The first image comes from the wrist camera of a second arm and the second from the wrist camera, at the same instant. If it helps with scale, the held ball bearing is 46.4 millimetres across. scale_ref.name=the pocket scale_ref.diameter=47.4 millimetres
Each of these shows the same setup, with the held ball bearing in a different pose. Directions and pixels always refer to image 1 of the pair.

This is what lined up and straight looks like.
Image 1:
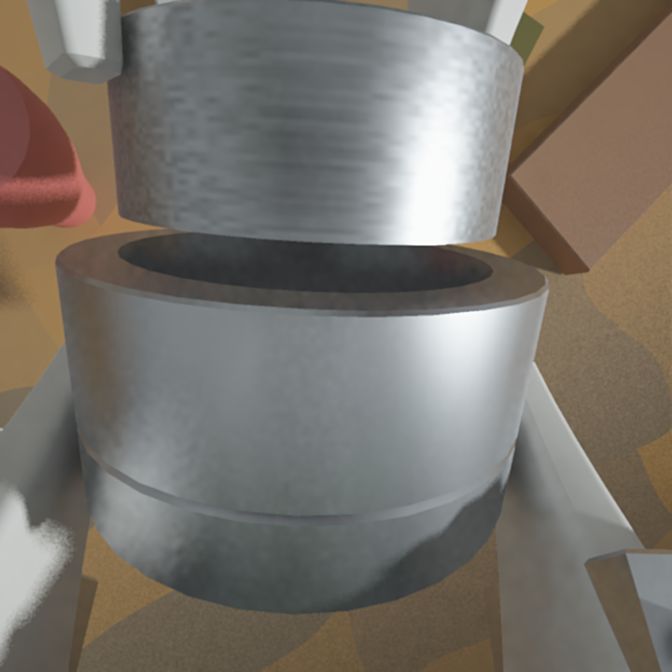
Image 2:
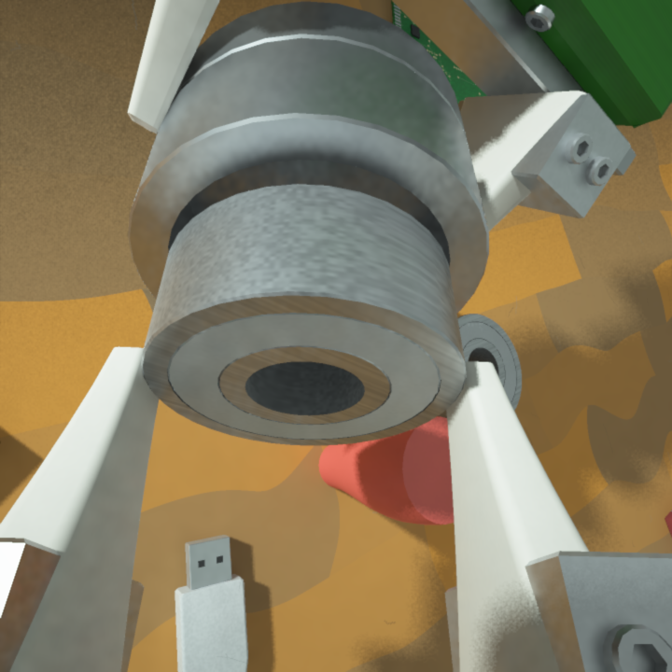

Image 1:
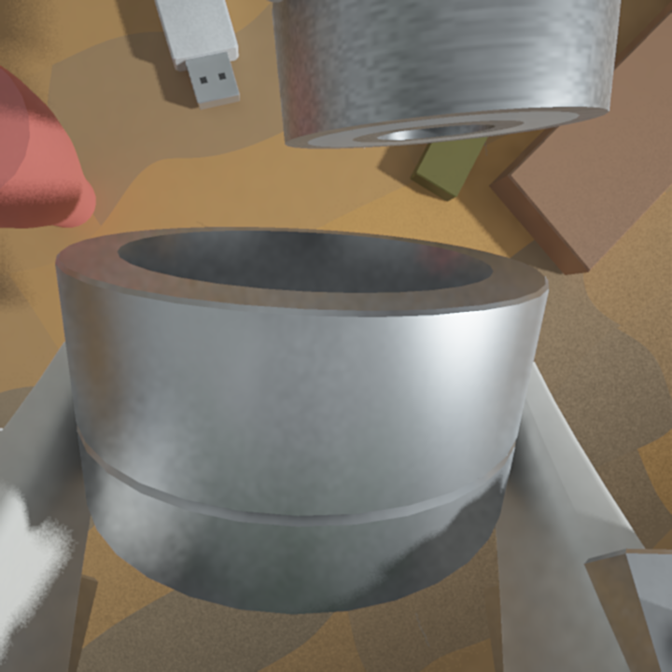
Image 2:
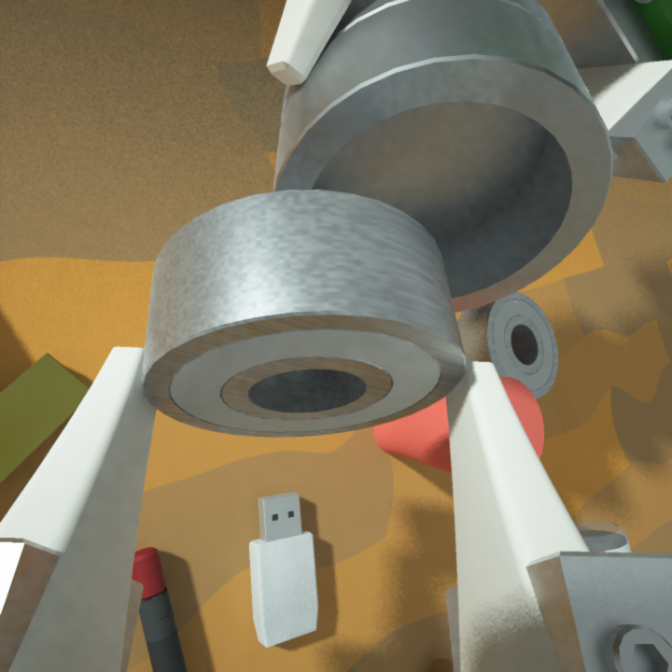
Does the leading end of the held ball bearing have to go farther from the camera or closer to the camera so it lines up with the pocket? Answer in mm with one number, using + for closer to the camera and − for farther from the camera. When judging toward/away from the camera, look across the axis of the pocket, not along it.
17

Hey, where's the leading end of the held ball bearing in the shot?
(434, 132)

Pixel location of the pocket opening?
(309, 251)

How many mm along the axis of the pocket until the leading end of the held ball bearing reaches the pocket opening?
17 mm

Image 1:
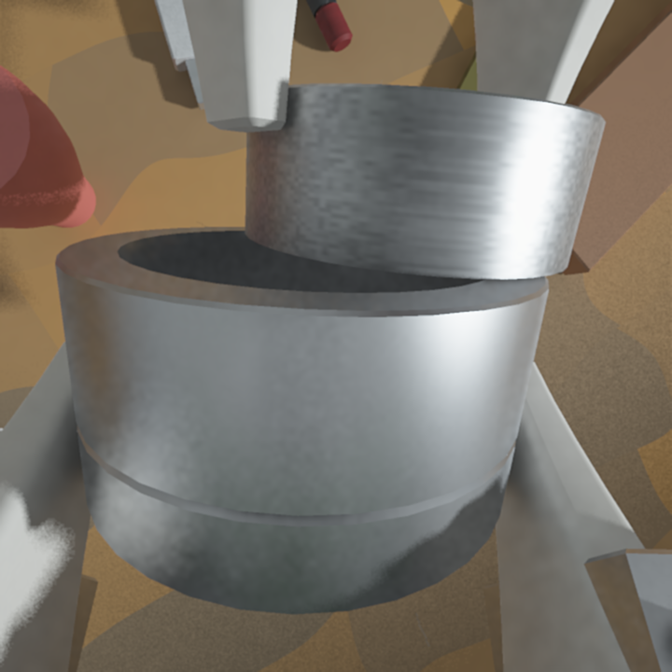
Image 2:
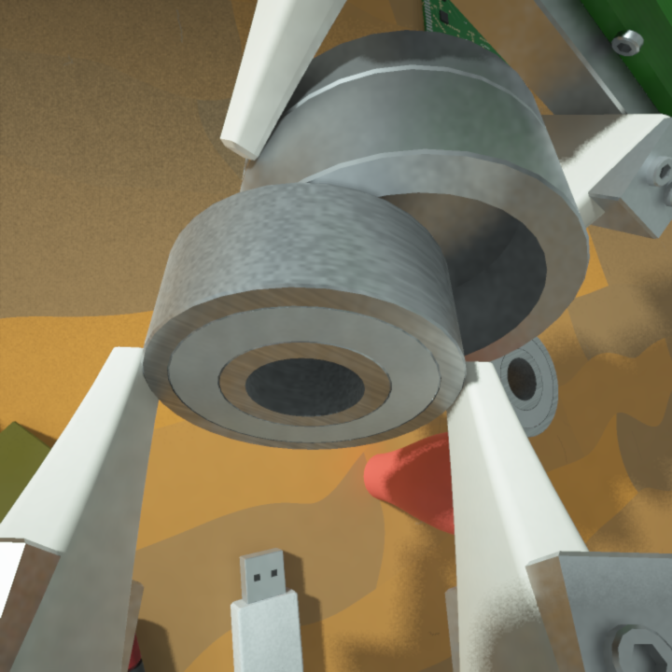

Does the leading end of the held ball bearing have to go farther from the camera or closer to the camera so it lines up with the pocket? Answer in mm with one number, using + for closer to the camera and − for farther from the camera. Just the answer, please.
10

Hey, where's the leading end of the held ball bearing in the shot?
(400, 241)

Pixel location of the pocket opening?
(309, 251)

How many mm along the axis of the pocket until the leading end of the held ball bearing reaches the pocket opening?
1 mm

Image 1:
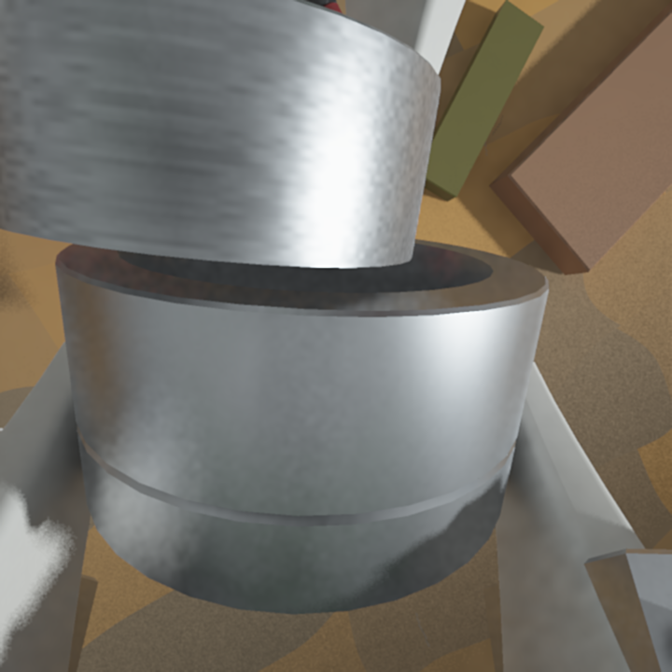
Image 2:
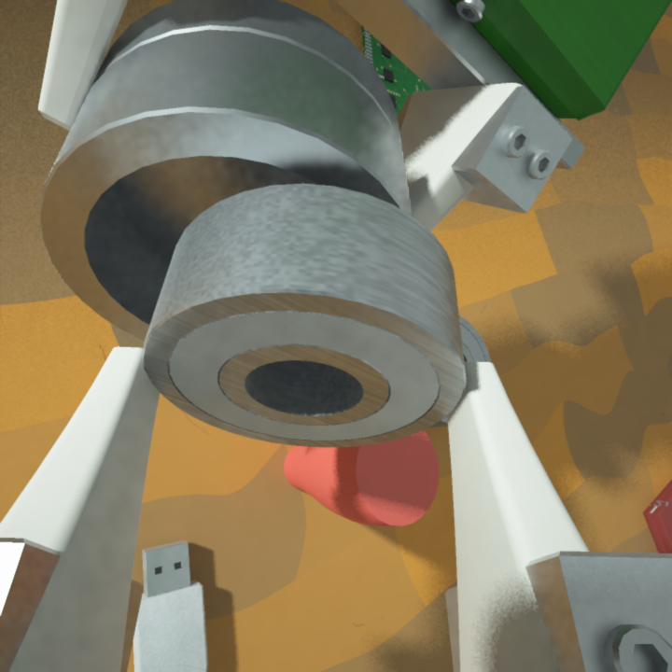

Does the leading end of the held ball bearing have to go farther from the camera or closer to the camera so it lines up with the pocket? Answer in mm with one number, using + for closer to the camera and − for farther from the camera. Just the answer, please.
-5

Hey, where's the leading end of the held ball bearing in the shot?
(216, 230)

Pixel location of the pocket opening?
(309, 251)

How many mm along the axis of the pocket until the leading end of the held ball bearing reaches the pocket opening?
3 mm

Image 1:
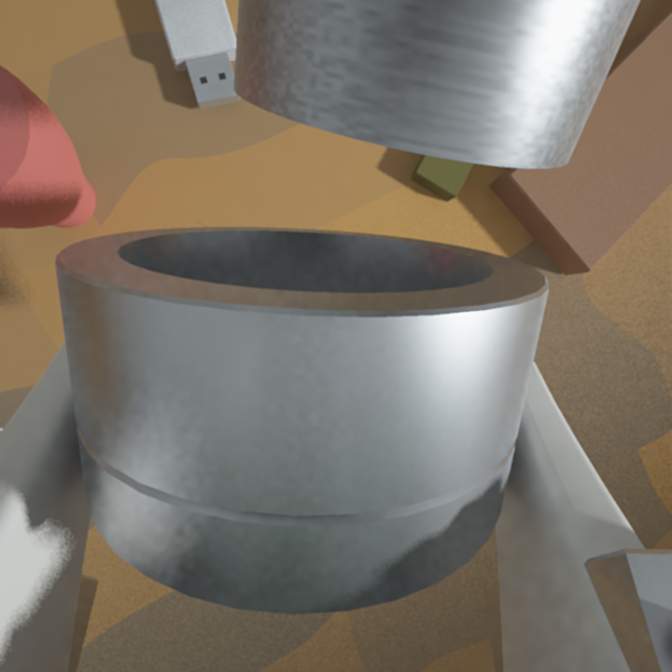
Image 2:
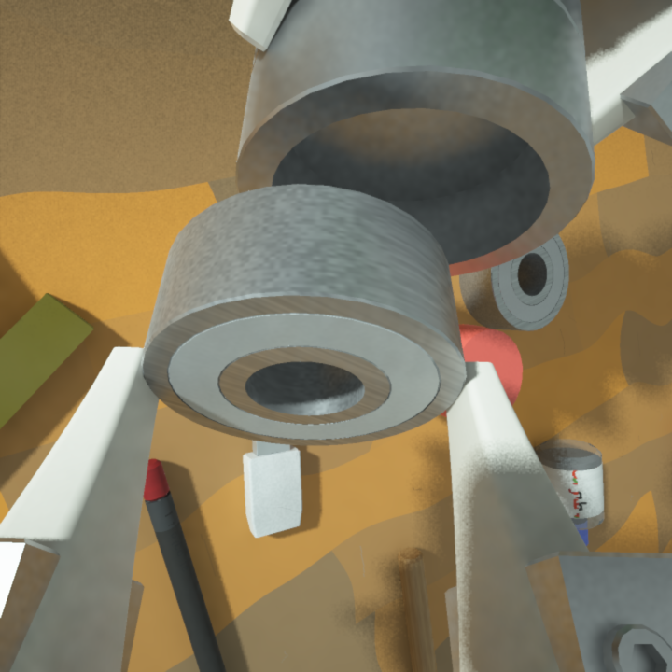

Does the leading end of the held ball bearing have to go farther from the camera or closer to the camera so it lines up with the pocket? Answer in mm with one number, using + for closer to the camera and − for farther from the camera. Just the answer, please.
10

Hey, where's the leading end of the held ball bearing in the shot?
(400, 117)

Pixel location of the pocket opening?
(309, 251)

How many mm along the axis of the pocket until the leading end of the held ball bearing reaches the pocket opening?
18 mm

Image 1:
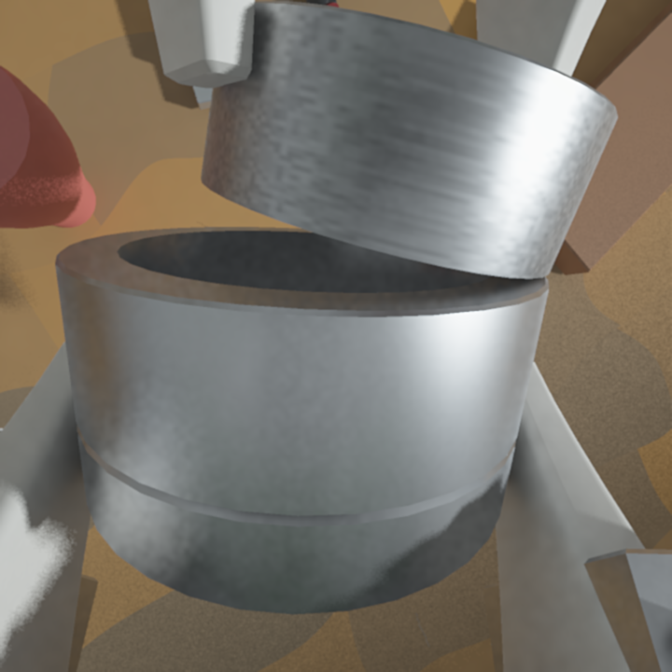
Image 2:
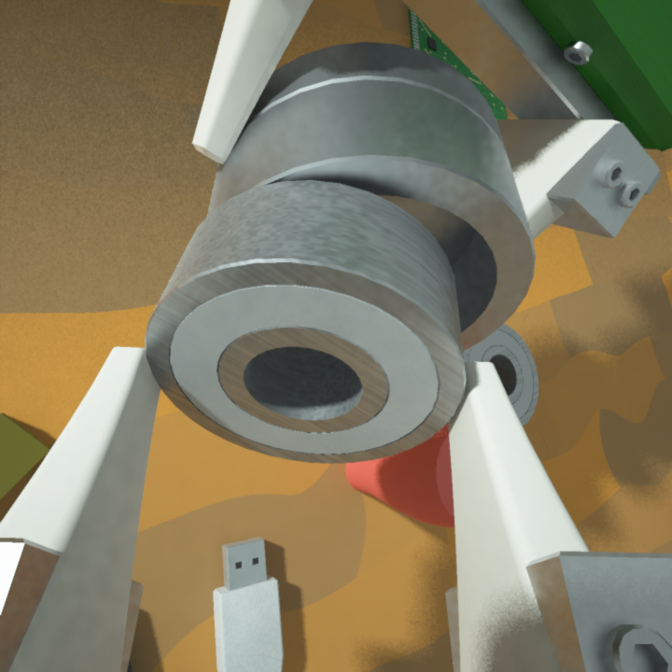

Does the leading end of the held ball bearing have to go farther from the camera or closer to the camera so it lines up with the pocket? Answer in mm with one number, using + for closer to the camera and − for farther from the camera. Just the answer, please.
3

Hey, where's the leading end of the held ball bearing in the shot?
(375, 218)

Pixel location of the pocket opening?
(309, 251)

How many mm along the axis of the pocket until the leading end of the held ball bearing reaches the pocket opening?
5 mm
